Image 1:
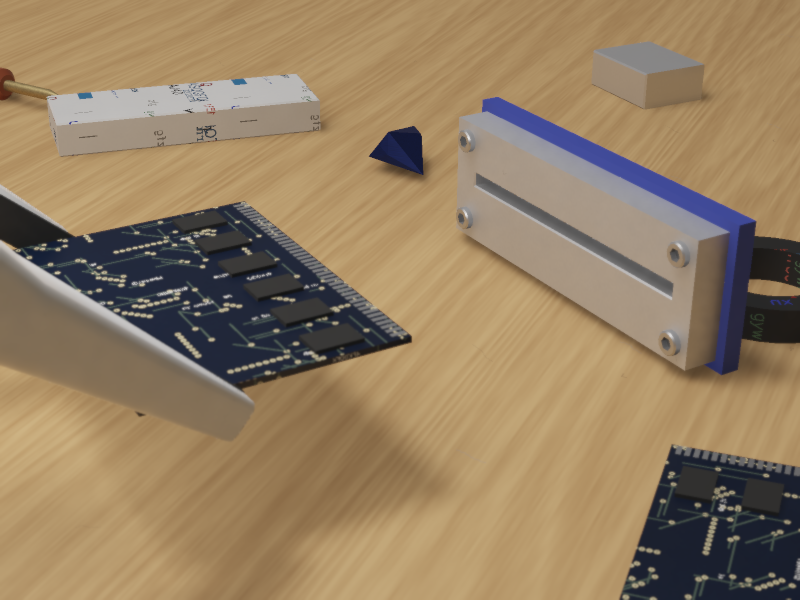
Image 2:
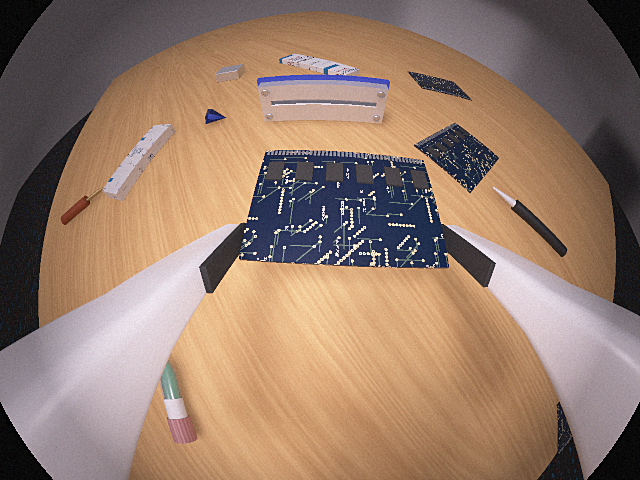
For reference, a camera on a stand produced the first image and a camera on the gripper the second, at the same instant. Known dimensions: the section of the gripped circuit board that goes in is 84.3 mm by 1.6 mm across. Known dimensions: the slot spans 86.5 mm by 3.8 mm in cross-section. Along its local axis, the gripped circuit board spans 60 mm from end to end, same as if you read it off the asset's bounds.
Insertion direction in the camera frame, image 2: [0.02, -0.90, 0.44]
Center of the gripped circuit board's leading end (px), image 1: (320, 264)
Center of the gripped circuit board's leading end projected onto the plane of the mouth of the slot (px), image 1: (597, 198)
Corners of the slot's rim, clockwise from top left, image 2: (271, 101), (376, 103), (376, 107), (271, 105)
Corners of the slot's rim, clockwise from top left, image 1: (474, 173), (672, 284), (670, 297), (474, 185)
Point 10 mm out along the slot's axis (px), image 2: (323, 107)
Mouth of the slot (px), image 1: (564, 230)
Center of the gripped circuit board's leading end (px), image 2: (346, 152)
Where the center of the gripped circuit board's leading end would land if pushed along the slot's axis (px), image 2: (340, 87)
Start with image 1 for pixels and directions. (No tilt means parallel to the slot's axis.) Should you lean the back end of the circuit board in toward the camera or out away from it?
toward
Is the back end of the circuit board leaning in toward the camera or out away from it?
away
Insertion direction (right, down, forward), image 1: [0.85, -0.22, 0.47]
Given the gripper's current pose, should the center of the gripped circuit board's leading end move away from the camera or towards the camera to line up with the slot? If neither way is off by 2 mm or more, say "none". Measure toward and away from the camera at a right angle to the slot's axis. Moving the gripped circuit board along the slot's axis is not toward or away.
Away
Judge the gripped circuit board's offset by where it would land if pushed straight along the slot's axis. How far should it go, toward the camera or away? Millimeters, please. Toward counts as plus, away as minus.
-17.6 mm
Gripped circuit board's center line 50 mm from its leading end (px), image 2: (348, 240)
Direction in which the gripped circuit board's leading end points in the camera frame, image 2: [0.05, -0.90, 0.43]
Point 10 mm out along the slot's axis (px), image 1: (534, 238)
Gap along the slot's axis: 81.0 mm
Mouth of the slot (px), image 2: (323, 101)
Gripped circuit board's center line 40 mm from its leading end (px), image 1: (158, 303)
